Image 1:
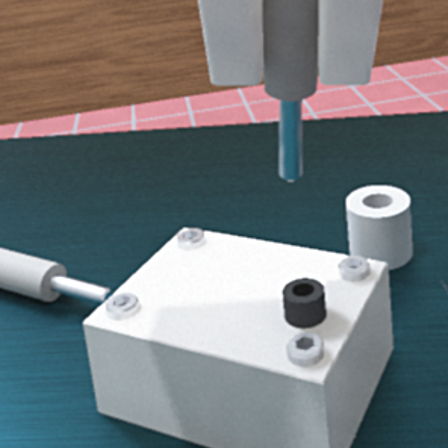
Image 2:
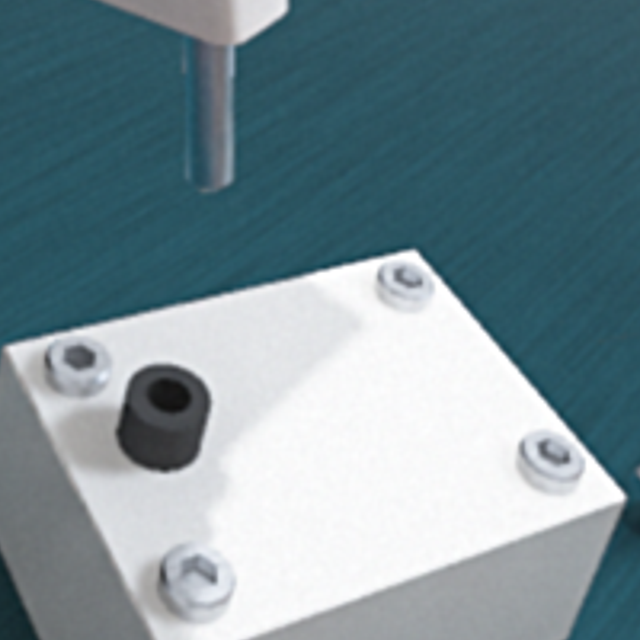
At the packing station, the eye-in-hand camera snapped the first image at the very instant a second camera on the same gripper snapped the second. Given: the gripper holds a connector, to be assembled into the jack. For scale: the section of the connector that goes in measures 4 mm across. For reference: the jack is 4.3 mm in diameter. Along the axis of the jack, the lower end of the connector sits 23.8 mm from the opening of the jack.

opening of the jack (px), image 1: [303, 289]
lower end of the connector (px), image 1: [290, 176]
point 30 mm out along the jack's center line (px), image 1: [289, 141]
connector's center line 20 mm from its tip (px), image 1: [290, 77]
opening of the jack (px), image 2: [169, 395]
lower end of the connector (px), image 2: [209, 181]
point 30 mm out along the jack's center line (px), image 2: [232, 131]
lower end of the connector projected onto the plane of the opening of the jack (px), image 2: [160, 386]
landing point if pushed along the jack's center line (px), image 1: [301, 294]

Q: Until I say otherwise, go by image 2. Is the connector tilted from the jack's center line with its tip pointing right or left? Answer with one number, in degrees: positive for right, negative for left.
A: +11.2

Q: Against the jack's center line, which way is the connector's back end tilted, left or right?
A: left

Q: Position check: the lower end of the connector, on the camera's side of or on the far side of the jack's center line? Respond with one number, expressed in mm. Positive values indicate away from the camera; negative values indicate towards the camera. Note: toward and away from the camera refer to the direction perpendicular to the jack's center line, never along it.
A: +0.8

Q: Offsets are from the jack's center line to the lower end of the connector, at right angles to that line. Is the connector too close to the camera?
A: No.
